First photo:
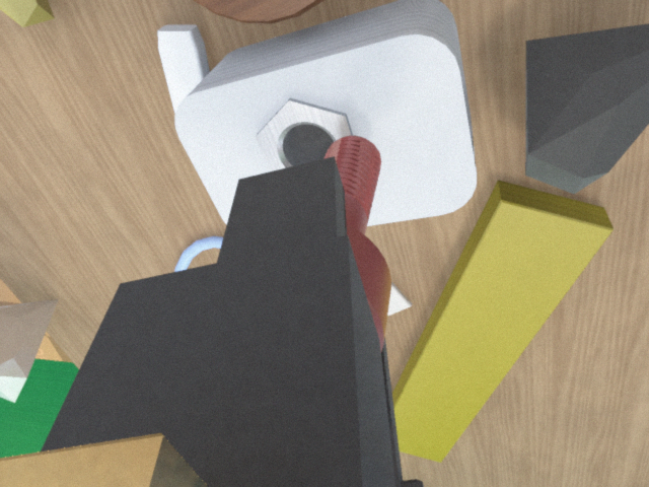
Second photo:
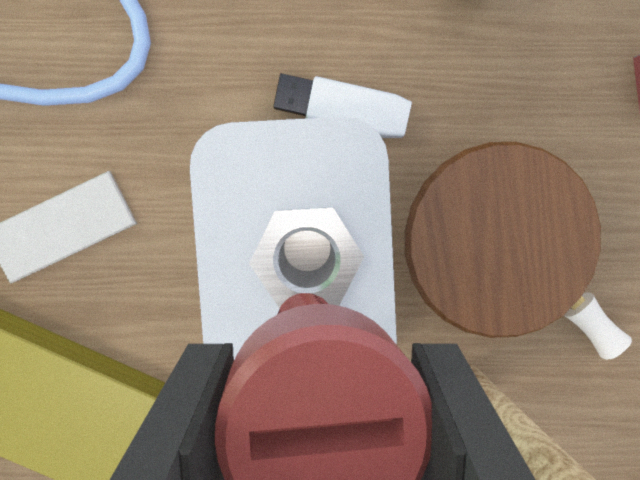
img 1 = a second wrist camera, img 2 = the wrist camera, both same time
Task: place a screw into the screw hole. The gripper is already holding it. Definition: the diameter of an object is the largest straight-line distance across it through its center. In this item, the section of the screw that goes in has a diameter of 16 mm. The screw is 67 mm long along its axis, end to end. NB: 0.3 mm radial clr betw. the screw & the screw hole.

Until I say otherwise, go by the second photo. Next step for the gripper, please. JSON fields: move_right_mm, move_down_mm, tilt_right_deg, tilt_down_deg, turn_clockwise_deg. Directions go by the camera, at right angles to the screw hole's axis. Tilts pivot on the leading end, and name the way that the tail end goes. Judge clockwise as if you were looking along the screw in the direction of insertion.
{"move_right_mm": 0.5, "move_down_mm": -15.4, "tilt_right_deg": -3, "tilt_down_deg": 0, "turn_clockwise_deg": 0}
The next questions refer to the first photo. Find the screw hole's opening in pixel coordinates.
(308, 151)
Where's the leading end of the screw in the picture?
(354, 160)
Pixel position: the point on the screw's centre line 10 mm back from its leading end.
(348, 177)
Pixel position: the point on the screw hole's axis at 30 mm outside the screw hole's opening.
(283, 208)
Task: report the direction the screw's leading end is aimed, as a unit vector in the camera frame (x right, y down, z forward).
[0.19, -0.58, 0.79]
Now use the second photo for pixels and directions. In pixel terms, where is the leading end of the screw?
(304, 320)
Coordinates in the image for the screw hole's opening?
(306, 260)
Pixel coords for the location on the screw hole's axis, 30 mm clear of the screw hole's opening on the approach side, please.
(306, 275)
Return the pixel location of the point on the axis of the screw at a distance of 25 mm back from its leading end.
(310, 347)
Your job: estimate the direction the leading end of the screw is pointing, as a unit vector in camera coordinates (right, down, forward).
[-0.08, -0.07, 0.99]
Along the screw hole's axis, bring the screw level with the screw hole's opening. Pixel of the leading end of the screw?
(305, 313)
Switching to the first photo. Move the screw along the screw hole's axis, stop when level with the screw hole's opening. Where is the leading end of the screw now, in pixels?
(358, 145)
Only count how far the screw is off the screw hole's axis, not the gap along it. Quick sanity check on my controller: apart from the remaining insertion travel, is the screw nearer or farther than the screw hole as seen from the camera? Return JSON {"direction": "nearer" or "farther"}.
{"direction": "nearer"}
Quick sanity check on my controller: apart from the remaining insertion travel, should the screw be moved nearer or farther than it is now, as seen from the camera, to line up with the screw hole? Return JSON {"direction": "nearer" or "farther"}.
{"direction": "farther"}
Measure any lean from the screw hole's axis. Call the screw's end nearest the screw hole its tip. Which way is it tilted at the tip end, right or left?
right
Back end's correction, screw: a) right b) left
a
